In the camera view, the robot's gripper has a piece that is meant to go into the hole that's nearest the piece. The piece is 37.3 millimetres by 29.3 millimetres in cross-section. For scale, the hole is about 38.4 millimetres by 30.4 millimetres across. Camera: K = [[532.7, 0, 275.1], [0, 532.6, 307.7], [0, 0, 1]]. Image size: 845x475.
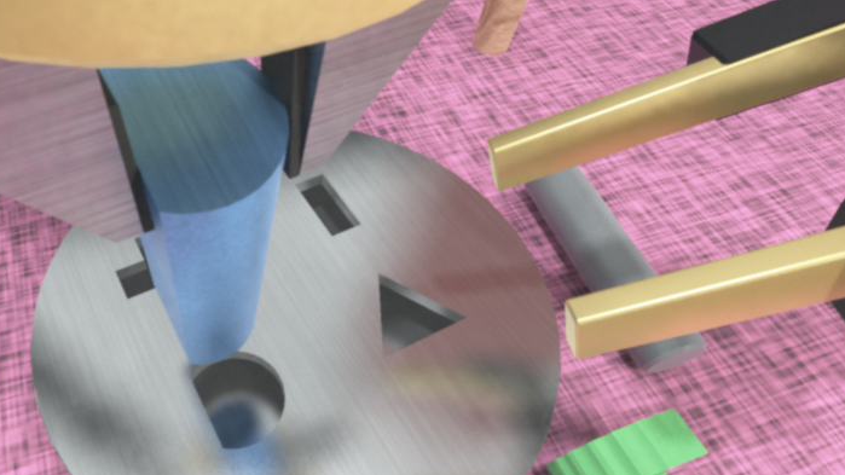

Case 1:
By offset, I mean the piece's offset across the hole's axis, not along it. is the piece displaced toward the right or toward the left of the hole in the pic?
toward the left

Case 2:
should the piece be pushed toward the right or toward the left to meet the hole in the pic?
toward the right

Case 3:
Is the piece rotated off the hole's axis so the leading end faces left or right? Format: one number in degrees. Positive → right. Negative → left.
-2.9

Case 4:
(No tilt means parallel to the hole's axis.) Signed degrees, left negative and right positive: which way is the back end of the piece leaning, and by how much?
+2.9°

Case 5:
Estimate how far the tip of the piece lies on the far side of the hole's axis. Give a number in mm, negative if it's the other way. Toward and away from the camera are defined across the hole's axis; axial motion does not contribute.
20.6

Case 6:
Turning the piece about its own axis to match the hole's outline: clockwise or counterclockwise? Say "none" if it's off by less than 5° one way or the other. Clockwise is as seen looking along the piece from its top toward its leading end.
none

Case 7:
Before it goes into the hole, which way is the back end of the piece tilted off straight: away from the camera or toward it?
The back end is tilted 10.8° toward the camera.

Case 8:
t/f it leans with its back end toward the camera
true
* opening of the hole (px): [233, 397]
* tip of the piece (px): [201, 310]
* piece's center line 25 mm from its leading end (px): [198, 280]
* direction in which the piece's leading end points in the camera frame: [-0.10, 0.36, 0.93]
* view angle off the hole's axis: 21.8°
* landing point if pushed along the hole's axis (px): [210, 351]
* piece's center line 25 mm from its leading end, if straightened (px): [191, 268]
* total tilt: 11.2°
